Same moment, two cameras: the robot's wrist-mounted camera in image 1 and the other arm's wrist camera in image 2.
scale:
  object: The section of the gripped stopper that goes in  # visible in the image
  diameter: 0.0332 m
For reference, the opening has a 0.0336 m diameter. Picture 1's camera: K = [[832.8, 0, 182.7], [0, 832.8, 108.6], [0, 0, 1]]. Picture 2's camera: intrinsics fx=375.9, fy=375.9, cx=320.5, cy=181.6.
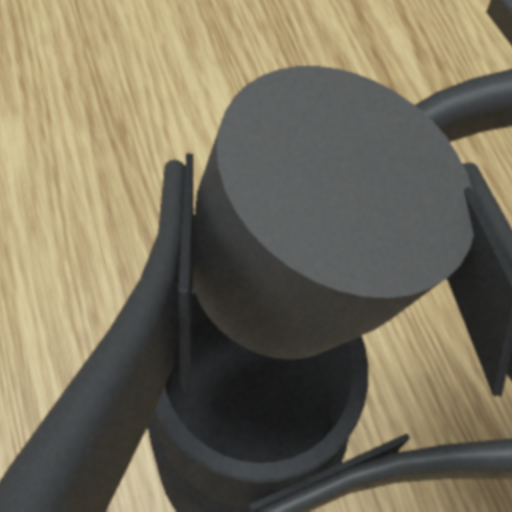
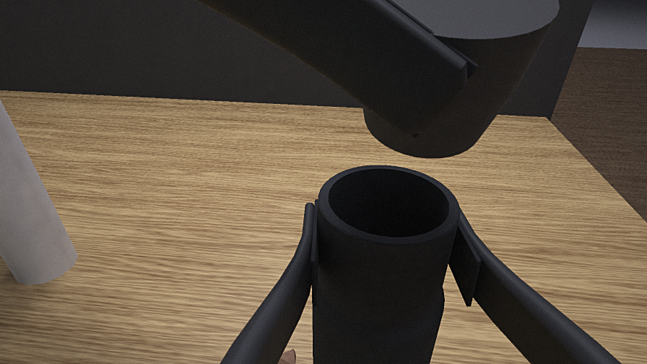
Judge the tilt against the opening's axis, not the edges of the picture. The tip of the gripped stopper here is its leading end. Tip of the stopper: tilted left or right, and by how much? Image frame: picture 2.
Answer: Left by 3°
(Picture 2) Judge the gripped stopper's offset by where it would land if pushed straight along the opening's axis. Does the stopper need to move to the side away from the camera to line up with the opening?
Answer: Yes
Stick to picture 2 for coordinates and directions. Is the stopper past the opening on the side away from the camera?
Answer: No
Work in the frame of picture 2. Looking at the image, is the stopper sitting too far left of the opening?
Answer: No
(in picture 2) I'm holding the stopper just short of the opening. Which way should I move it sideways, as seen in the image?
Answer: Left.
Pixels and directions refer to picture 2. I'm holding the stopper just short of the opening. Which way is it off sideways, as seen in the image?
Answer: Right.
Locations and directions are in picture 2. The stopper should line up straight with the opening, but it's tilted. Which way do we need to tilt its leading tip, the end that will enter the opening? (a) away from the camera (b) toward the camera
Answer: b
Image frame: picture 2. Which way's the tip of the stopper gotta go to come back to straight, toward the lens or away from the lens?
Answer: Toward
